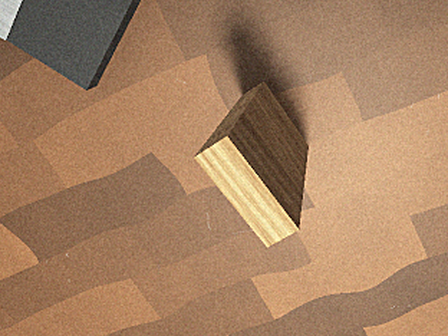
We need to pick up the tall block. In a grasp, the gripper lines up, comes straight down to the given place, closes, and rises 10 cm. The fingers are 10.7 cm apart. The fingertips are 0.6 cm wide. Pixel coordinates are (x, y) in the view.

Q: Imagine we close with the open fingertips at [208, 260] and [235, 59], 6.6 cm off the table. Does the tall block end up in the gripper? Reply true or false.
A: false
